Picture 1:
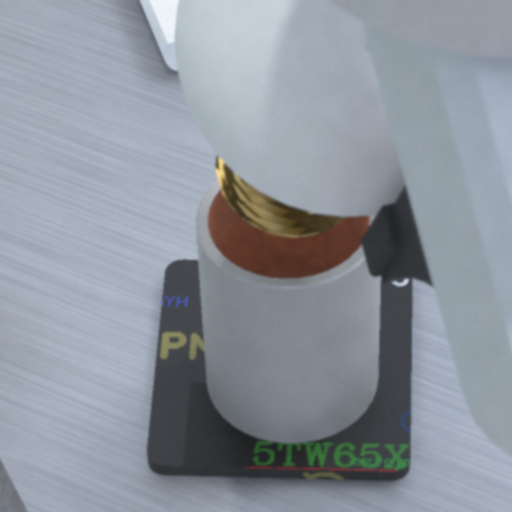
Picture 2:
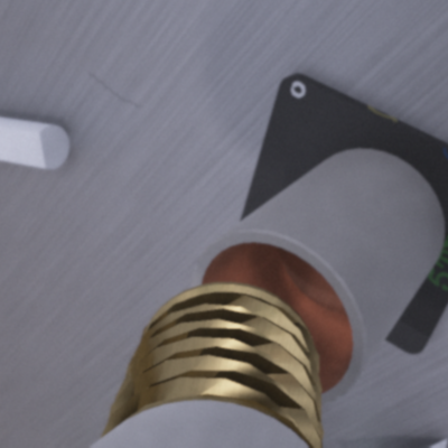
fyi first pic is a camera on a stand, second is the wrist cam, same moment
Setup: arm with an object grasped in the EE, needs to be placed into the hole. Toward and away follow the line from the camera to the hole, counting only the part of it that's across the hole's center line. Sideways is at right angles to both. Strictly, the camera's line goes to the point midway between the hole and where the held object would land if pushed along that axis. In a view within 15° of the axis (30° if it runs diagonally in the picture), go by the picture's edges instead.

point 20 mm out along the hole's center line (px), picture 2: (197, 399)

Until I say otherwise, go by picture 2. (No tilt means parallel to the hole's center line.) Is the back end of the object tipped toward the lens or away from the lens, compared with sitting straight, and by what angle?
Toward the lens, 20°

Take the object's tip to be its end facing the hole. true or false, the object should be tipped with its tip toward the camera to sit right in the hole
true
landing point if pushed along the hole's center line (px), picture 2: (268, 317)

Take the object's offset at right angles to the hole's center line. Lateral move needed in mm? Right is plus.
1 mm

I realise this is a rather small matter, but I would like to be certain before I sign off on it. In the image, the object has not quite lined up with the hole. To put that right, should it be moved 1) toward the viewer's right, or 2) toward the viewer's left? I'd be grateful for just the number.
1
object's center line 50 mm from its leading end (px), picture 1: (343, 55)
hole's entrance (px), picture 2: (272, 322)
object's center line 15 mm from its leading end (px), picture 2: (217, 429)
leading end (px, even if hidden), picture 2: (228, 357)

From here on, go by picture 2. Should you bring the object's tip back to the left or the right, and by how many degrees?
The right, 20°

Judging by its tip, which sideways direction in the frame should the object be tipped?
Right
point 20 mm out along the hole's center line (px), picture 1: (286, 132)
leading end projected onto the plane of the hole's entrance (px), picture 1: (291, 214)
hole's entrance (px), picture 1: (288, 218)
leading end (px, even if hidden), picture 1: (290, 167)
